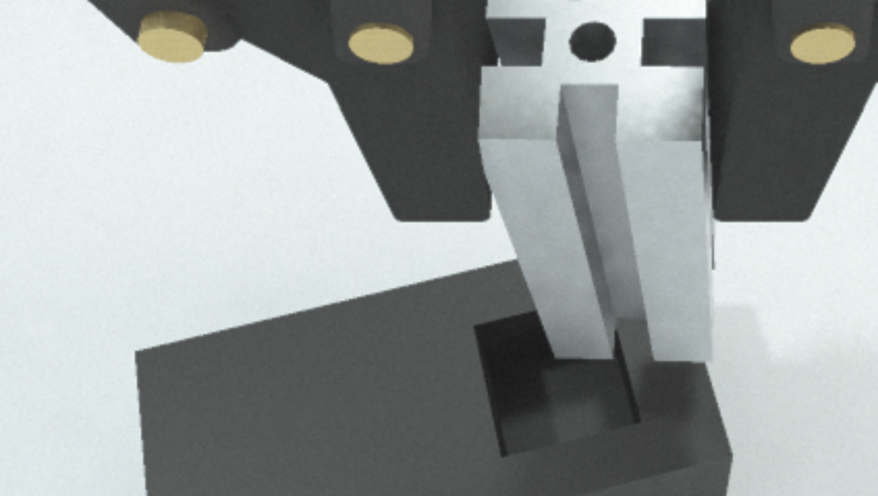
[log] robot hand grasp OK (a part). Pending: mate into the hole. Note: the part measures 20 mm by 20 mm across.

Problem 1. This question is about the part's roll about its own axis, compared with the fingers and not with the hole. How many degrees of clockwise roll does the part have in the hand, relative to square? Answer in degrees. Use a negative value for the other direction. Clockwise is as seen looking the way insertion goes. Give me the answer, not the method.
3

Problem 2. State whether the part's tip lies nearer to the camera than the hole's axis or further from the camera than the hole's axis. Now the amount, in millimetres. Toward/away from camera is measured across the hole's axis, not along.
2.4 mm further

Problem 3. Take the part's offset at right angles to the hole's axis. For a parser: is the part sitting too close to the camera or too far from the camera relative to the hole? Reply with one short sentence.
It is too far from the camera.

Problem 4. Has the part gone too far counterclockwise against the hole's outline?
No

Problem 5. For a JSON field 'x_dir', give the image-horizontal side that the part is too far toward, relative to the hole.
right

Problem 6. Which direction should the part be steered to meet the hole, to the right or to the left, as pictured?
It should be steered to the left.
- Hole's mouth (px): (555, 372)
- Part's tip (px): (637, 286)
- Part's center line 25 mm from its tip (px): (622, 204)
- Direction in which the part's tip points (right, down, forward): [0.09, 0.45, 0.89]
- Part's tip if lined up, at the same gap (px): (542, 316)
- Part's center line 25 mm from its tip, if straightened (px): (633, 202)
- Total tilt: 3°
